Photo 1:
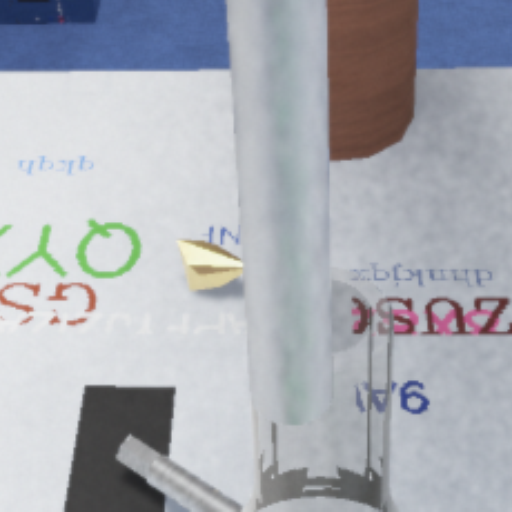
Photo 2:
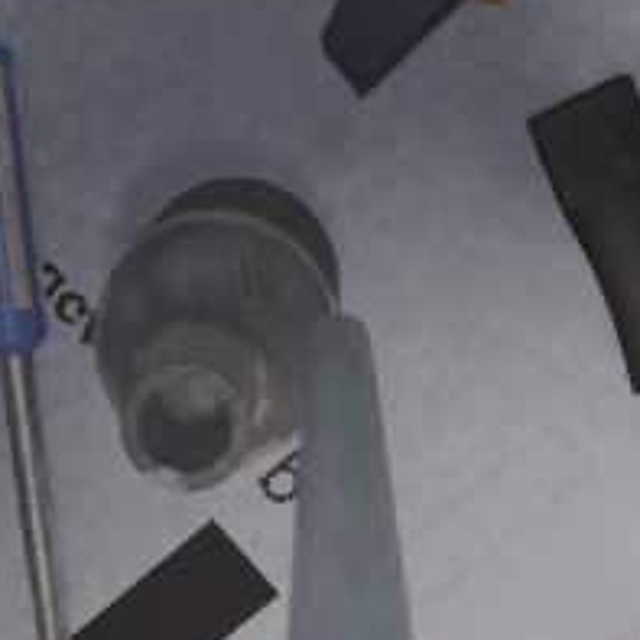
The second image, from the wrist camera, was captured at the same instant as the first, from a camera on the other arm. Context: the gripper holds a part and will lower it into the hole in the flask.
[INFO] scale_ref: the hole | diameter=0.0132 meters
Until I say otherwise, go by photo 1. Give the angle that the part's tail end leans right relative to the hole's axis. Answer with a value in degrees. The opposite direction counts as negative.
-1

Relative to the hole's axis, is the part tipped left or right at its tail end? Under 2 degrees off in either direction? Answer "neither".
neither
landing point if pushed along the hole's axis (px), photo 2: x=337, y=329
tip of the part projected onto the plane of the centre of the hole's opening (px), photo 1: x=293, y=478
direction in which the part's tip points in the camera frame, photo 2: [-0.01, -0.41, 0.91]
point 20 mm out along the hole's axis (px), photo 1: x=319, y=192
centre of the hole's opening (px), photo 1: x=320, y=314
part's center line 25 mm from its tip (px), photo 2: x=339, y=386
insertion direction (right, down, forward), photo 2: [-0.01, -0.40, 0.92]
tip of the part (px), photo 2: x=338, y=347
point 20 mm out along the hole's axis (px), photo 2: x=173, y=460
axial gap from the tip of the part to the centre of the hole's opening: 13.6 mm
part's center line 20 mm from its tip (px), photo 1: x=285, y=250
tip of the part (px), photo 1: x=291, y=392
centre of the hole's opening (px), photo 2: x=185, y=427

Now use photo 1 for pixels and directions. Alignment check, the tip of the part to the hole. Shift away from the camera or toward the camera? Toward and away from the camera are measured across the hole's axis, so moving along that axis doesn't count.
away
